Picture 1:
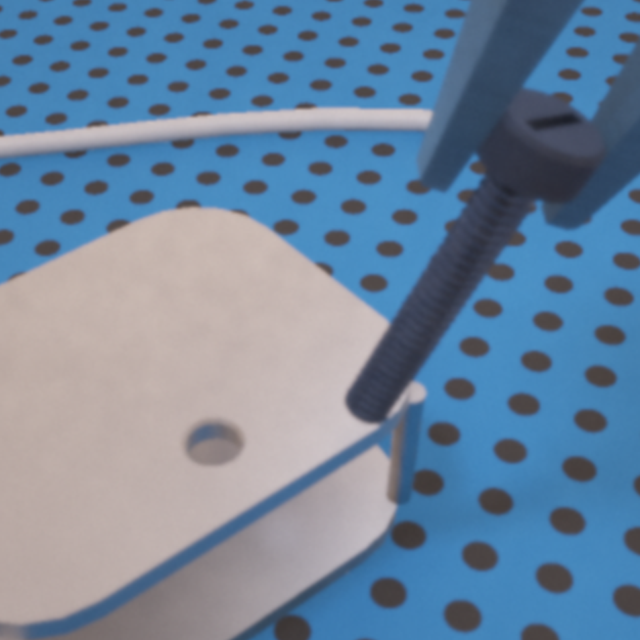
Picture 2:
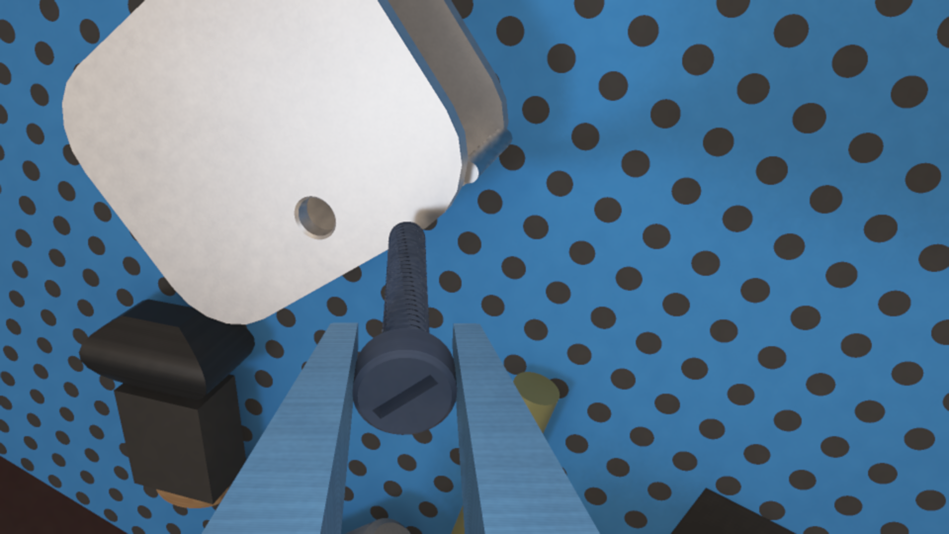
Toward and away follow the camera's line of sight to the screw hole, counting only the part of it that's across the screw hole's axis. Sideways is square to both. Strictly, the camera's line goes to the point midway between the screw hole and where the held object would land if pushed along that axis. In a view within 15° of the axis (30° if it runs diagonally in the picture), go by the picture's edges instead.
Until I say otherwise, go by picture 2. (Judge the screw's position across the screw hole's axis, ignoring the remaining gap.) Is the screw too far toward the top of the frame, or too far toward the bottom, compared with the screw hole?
Too far toward the bottom

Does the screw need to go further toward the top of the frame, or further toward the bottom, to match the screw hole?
Further toward the top

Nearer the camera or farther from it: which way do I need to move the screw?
Farther from it.

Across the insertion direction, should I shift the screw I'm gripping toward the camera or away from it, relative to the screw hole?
I should shift it away from the camera.

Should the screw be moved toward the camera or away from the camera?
away from the camera

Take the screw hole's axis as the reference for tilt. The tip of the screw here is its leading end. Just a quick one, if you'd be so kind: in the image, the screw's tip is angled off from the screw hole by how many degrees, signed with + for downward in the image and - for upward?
-15°

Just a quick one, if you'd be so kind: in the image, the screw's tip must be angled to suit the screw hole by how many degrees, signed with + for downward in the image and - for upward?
+15°

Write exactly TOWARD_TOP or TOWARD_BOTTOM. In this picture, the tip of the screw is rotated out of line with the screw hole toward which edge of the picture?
TOWARD_TOP

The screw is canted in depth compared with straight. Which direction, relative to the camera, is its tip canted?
Away from the camera
